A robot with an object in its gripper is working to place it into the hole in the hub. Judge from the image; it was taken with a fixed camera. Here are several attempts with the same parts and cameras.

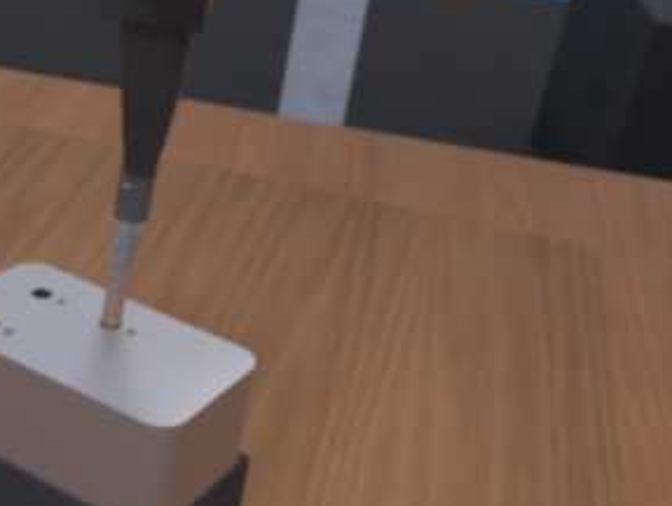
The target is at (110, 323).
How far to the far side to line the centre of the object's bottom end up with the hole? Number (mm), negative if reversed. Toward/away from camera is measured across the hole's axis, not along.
-0.2

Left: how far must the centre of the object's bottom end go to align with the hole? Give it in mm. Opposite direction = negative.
0.1

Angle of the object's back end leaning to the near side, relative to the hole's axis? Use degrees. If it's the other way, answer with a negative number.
1
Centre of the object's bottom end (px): (110, 322)

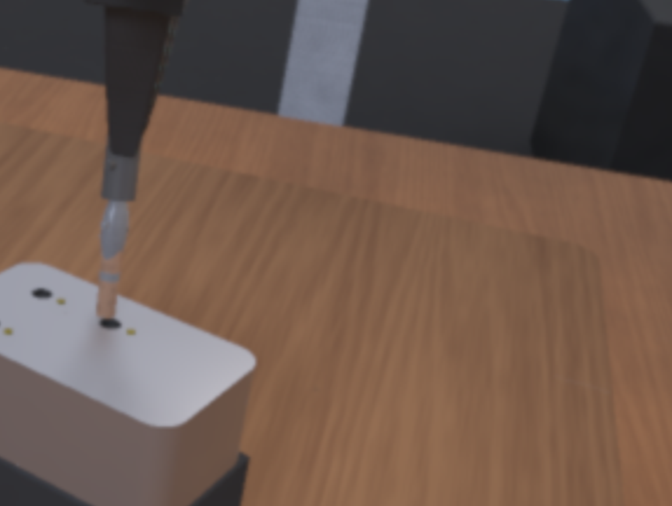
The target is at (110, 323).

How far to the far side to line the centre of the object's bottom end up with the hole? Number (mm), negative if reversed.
-2.2

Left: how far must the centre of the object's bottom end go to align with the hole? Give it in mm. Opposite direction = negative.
-1.3

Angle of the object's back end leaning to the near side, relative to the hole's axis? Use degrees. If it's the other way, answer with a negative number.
-13
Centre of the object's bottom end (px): (105, 315)

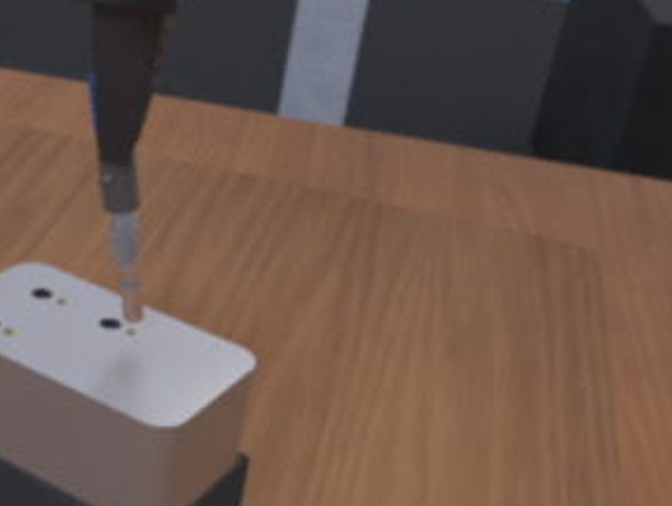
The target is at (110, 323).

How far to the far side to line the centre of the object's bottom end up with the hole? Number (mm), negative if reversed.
6.1

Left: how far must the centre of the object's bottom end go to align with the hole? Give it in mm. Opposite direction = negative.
4.7

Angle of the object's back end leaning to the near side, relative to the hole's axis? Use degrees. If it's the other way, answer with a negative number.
2
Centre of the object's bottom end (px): (133, 318)

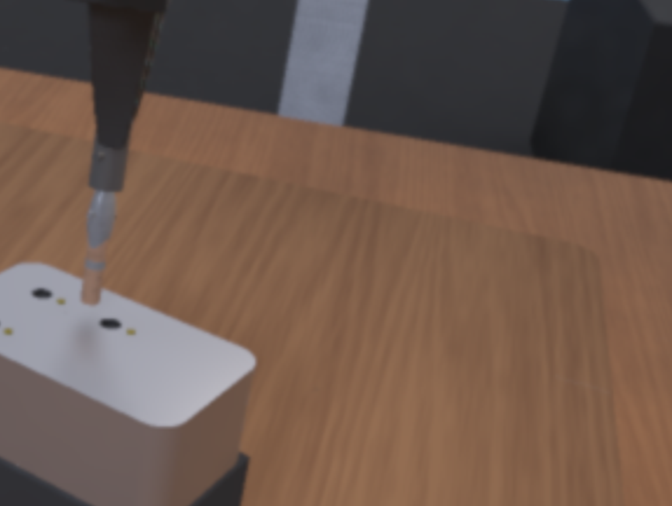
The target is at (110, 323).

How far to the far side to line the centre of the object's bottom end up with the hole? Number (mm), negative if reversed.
-2.7

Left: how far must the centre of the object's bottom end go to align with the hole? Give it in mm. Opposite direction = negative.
-4.8

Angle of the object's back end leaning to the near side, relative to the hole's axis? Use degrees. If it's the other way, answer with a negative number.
-7
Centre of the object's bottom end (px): (89, 301)

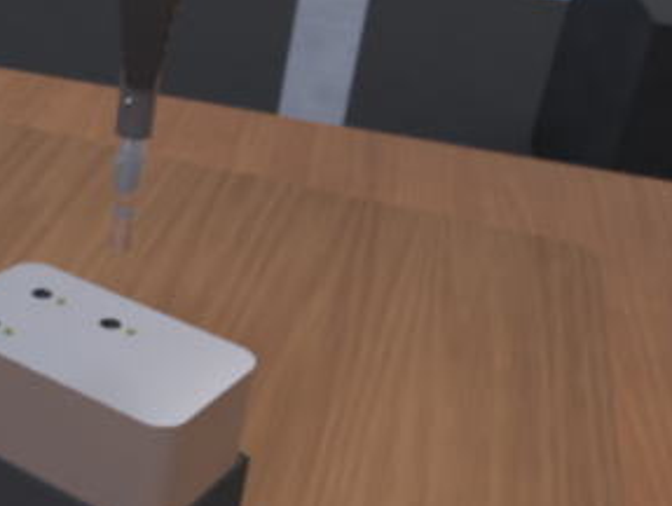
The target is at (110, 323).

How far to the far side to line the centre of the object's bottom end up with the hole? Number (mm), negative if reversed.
0.0

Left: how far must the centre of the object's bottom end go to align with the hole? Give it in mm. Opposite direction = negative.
0.0

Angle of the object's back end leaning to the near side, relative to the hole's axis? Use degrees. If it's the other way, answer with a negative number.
0
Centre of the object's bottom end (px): (119, 249)

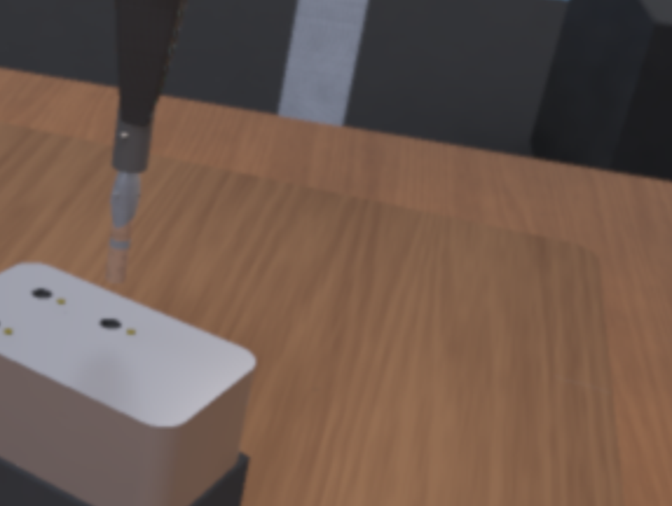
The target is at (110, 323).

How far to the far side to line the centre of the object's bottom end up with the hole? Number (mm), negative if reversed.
0.0

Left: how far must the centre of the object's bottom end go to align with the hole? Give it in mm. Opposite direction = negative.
-0.1

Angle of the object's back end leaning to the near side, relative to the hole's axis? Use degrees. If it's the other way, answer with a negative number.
0
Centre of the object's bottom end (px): (115, 279)

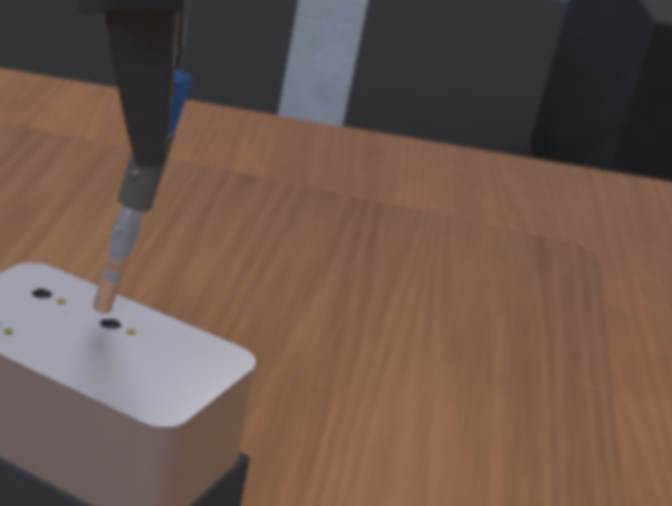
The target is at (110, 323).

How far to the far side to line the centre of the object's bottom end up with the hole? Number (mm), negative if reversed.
-0.1

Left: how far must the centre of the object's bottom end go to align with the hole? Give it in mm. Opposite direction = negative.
-2.2

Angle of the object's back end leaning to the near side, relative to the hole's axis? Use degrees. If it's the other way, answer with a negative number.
1
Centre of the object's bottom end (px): (101, 308)
